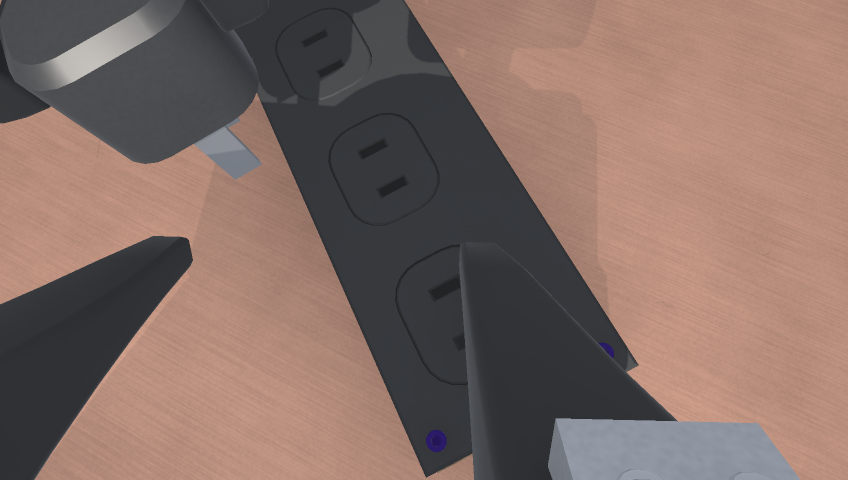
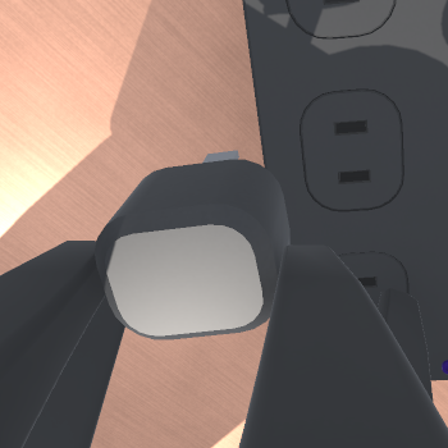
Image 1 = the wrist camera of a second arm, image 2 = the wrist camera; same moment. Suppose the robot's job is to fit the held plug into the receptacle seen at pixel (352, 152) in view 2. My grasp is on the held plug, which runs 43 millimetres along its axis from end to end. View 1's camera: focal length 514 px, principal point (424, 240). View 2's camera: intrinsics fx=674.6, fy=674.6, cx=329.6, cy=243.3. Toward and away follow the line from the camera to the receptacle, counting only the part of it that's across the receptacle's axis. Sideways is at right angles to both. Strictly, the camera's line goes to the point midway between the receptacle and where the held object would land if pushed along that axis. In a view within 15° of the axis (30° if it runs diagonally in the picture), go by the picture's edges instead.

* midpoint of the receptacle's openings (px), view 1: (382, 167)
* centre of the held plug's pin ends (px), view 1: (237, 148)
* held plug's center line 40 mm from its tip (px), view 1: (94, 7)
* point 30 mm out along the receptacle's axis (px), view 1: (348, 100)
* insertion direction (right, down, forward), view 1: [0.16, 0.33, 0.93]
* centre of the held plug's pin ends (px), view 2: (230, 183)
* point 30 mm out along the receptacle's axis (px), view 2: (354, 198)
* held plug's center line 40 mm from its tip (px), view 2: (188, 273)
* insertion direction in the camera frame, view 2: [0.02, -0.43, 0.90]
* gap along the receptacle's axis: 27.4 mm
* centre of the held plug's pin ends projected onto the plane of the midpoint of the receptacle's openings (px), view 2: (247, 144)
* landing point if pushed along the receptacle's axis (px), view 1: (289, 199)
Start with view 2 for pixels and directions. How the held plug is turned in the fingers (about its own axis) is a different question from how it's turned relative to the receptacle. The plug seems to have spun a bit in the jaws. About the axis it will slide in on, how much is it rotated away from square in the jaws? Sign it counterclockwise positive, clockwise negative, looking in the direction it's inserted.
9°
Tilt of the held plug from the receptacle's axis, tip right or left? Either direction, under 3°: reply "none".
none
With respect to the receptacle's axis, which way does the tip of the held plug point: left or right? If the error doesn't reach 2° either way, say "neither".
neither
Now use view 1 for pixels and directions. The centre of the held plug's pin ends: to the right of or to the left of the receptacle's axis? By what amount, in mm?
left, 24.7 mm
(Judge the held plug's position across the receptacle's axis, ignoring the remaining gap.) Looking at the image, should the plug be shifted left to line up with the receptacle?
No
